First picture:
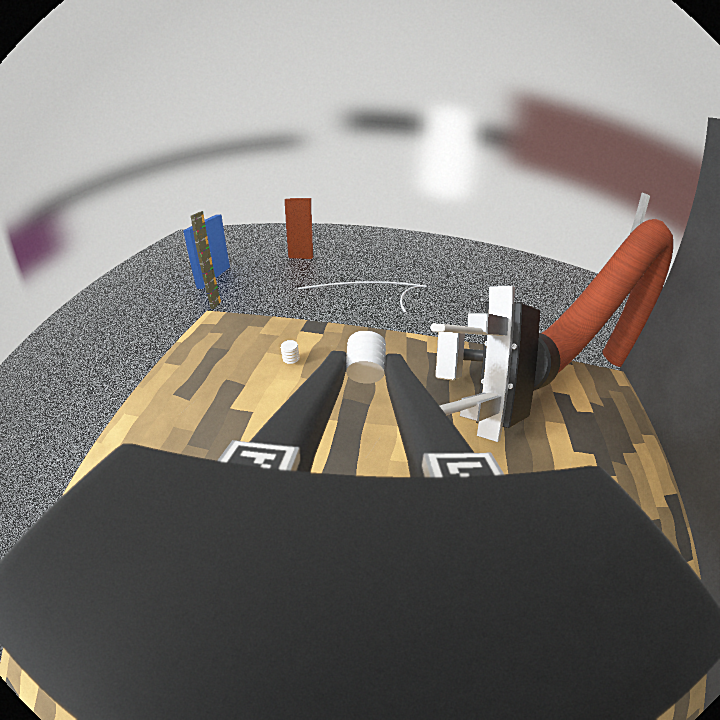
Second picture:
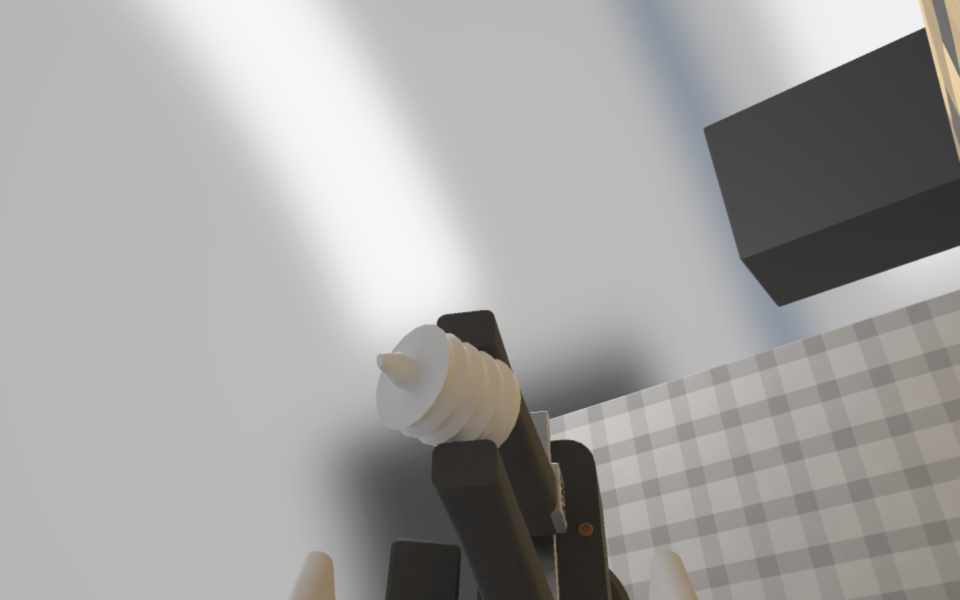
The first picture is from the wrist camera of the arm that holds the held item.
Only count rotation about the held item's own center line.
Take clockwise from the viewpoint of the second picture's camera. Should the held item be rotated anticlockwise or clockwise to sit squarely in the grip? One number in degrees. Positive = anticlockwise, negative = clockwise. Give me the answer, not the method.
-16.9
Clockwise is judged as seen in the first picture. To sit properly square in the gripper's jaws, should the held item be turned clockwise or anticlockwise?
anticlockwise
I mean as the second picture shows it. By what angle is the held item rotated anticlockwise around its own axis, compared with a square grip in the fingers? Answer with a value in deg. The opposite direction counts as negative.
16.9
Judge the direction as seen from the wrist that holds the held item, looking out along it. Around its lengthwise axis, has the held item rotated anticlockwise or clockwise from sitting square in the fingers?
clockwise
